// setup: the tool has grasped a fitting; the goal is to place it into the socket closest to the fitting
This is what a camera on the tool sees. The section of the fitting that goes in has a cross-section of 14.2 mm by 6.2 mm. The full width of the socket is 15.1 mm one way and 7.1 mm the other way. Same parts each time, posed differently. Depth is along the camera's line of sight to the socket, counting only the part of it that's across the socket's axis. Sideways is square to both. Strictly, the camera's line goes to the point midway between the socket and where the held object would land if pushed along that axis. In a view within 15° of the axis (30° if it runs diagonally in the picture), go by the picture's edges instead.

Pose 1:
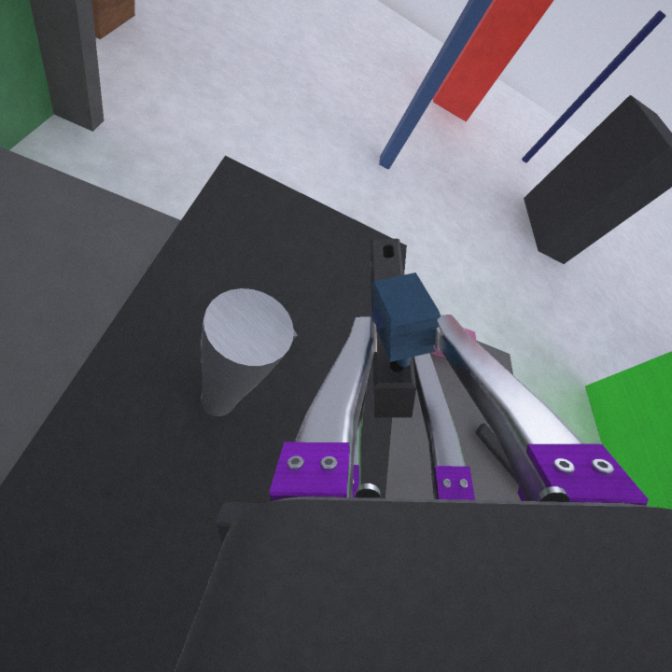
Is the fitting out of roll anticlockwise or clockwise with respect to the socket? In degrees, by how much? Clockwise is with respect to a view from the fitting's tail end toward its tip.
14 degrees anticlockwise

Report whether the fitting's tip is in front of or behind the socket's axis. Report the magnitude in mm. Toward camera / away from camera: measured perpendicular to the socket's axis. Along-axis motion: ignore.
0.5 mm in front

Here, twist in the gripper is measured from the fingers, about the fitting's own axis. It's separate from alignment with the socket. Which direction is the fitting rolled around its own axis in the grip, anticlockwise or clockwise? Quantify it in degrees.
14 degrees anticlockwise

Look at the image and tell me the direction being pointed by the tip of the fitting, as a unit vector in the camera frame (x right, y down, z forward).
[0.10, 0.68, 0.72]

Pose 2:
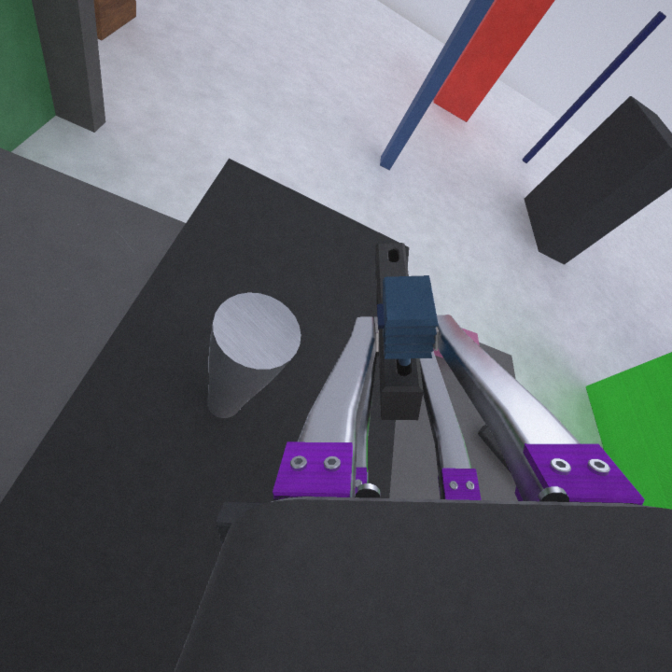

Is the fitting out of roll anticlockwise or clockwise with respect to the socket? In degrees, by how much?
0 degrees

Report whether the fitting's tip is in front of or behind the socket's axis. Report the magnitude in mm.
0.0 mm

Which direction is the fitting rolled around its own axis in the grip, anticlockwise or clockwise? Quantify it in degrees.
0 degrees

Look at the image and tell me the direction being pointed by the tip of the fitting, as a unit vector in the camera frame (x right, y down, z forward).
[0.09, 0.64, 0.76]

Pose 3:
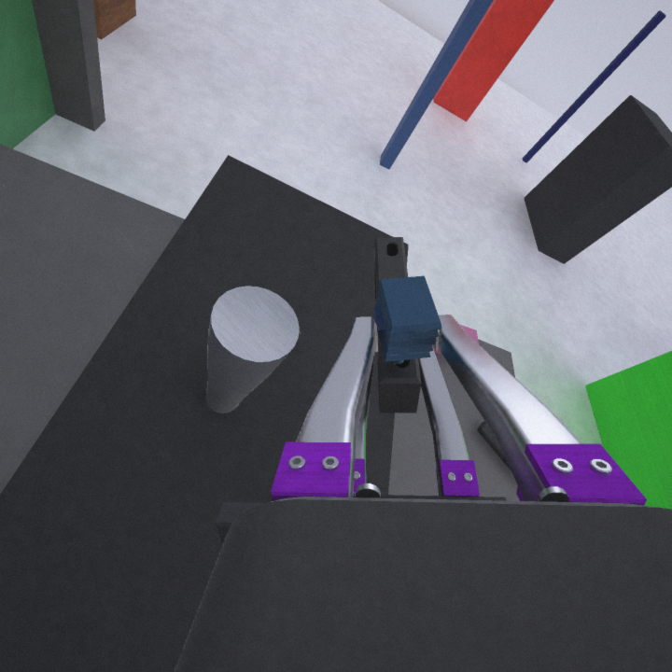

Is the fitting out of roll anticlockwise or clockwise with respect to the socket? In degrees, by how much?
9 degrees anticlockwise

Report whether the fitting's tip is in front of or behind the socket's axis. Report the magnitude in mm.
1.8 mm in front

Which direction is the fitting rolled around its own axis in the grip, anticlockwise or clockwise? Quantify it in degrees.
9 degrees anticlockwise

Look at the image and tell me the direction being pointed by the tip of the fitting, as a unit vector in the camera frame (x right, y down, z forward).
[0.00, 0.58, 0.82]

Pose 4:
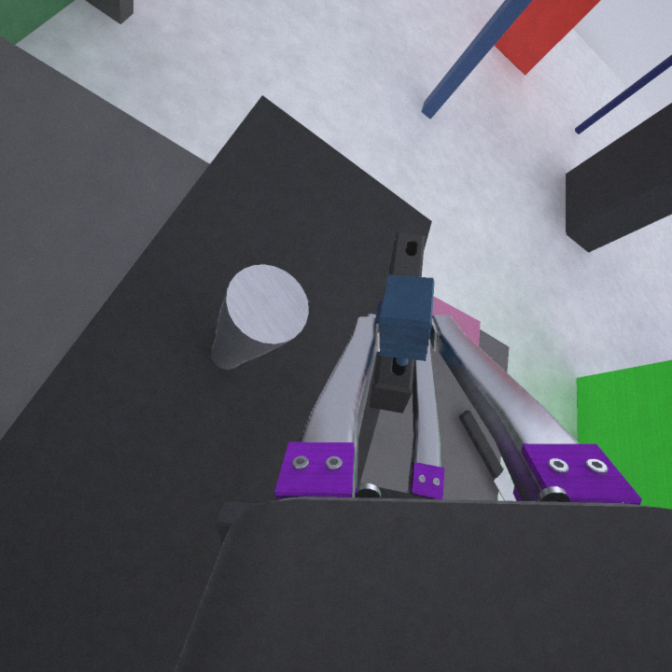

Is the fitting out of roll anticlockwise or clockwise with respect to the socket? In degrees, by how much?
1 degree clockwise

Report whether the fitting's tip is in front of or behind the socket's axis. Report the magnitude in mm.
5.2 mm in front

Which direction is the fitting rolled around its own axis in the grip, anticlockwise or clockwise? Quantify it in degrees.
10 degrees clockwise

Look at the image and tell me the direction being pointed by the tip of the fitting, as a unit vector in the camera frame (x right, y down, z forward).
[0.09, 0.64, 0.76]

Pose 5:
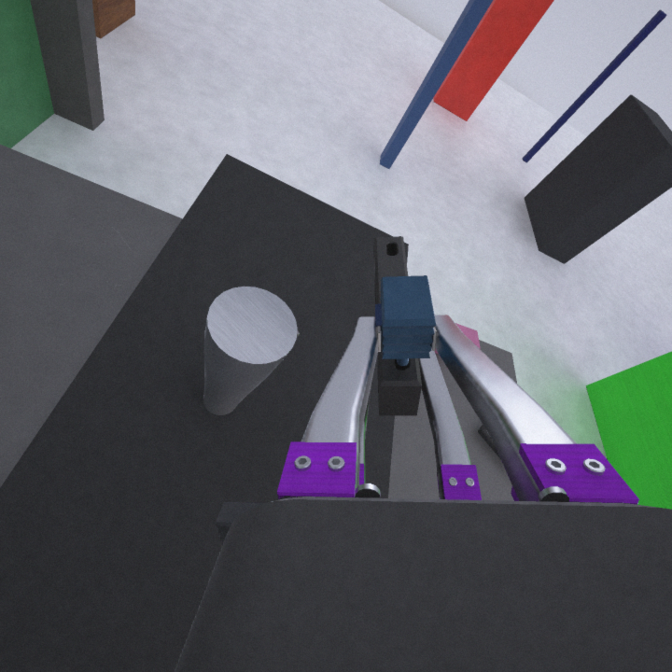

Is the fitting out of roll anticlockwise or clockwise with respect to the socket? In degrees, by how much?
0 degrees

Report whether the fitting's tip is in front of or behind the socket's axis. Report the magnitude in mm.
0.2 mm behind

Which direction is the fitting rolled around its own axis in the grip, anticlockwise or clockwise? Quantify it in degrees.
0 degrees

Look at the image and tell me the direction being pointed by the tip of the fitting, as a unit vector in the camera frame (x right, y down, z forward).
[0.09, 0.64, 0.76]

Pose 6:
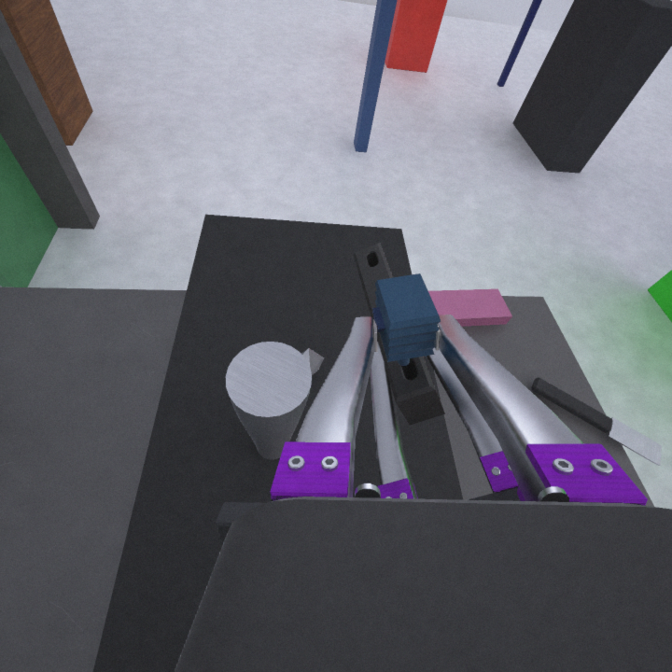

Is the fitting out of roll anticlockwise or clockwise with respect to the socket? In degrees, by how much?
1 degree clockwise

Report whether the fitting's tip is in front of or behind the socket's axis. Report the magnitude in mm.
2.8 mm behind

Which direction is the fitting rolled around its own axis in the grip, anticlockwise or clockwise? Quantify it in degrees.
10 degrees anticlockwise

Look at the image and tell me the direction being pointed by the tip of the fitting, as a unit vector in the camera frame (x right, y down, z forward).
[0.09, 0.64, 0.76]
